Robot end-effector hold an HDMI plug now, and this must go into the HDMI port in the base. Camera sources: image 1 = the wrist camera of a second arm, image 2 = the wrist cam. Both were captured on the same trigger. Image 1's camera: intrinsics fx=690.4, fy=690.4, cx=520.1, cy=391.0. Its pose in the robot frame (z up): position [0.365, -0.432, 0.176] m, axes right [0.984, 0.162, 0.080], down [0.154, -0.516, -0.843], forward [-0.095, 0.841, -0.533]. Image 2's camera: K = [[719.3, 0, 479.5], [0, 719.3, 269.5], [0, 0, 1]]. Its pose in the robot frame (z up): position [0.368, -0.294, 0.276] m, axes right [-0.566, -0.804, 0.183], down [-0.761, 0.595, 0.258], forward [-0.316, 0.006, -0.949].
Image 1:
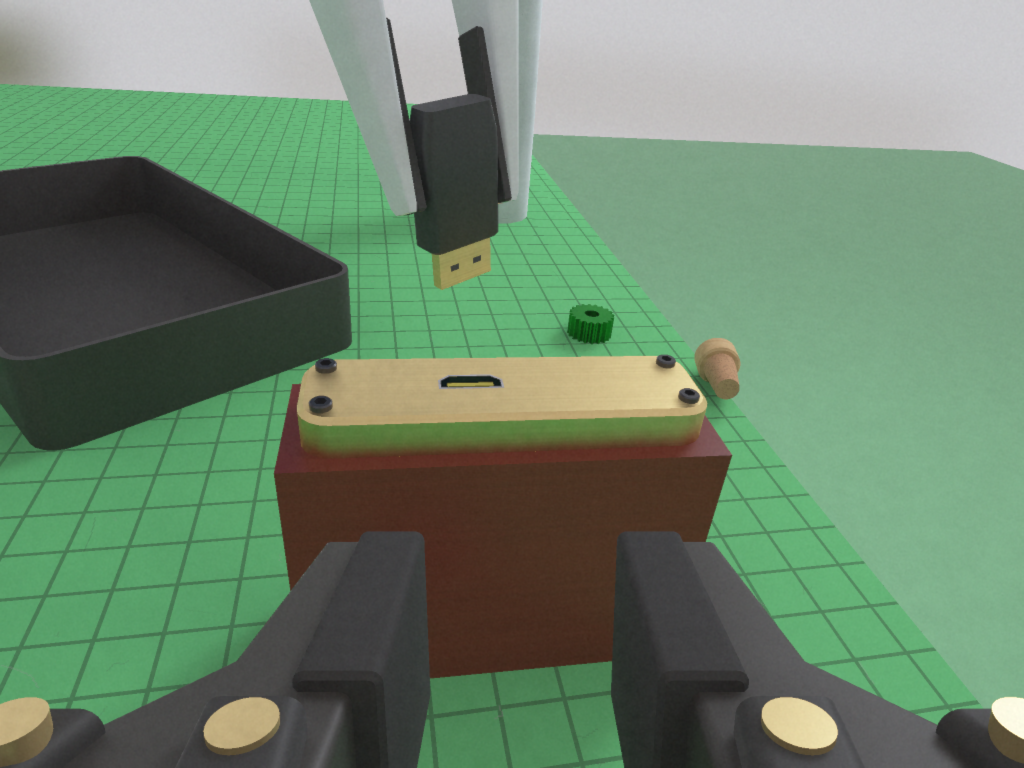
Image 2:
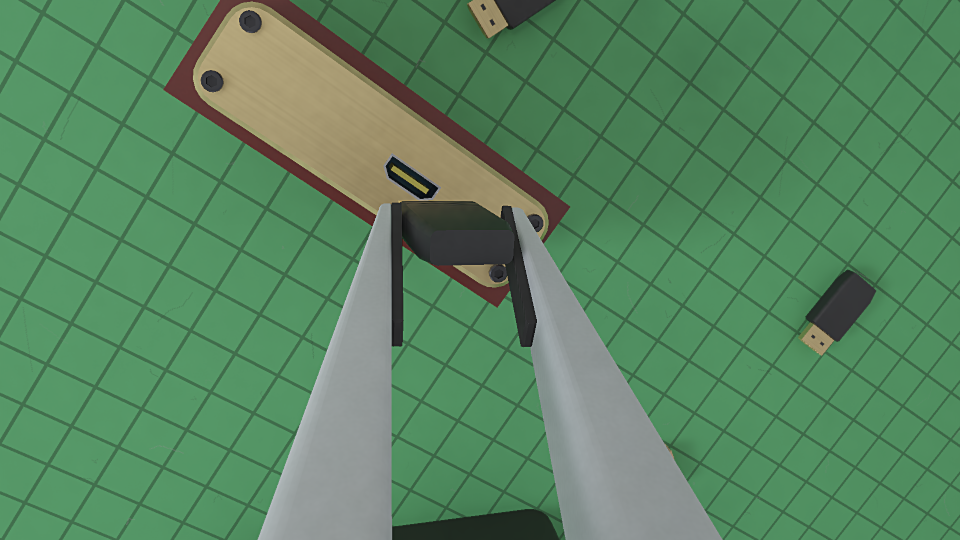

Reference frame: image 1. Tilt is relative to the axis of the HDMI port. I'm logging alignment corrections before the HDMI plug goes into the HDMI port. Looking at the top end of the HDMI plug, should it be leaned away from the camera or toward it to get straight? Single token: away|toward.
away
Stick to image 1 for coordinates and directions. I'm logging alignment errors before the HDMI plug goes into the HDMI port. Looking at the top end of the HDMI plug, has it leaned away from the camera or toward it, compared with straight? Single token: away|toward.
toward
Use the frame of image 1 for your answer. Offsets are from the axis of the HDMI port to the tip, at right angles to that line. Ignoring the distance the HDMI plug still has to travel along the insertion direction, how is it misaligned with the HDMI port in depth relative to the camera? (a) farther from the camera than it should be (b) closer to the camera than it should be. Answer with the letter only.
a
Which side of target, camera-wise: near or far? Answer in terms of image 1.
Far.
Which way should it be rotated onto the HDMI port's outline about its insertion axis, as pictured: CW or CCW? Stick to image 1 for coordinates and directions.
CW
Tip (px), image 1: (460, 277)
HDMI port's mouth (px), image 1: (470, 381)
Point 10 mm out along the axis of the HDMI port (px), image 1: (472, 345)
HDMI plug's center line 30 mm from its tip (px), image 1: (453, 140)
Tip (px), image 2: (428, 210)
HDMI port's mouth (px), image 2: (410, 180)
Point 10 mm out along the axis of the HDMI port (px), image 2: (413, 185)
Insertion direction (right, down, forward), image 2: [-0.18, -0.26, 0.95]
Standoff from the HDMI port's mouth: 27 mm
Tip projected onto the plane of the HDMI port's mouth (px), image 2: (416, 192)
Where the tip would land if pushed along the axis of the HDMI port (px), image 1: (456, 378)
